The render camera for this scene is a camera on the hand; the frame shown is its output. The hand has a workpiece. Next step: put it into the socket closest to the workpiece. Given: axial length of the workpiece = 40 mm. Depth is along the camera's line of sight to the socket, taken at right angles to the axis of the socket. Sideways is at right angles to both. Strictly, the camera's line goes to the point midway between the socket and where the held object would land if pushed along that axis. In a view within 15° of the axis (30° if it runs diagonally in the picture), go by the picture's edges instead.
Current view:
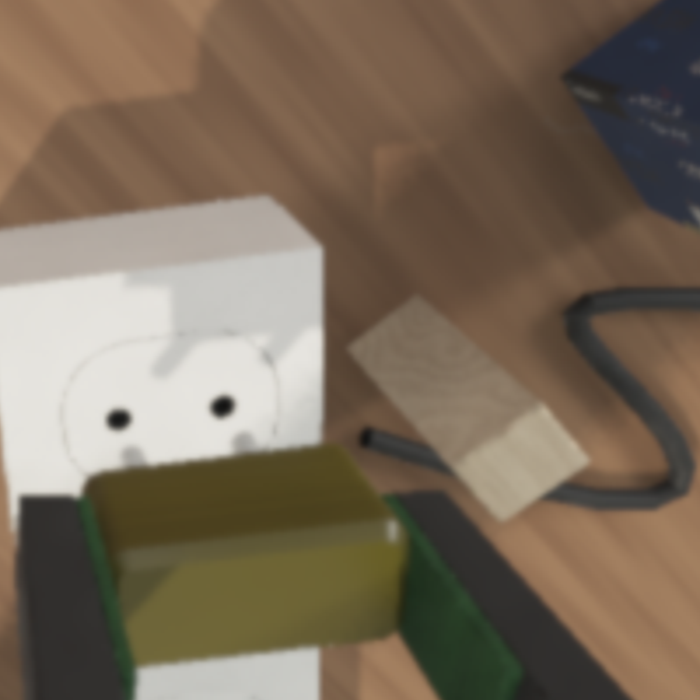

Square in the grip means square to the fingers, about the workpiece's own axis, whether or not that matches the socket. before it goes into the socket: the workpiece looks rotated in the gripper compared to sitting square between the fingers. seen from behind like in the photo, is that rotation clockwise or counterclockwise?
counterclockwise
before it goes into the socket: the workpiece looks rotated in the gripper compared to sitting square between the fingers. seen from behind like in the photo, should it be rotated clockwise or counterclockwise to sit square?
clockwise
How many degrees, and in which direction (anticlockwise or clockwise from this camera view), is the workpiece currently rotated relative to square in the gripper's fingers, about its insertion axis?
7.9°, anticlockwise
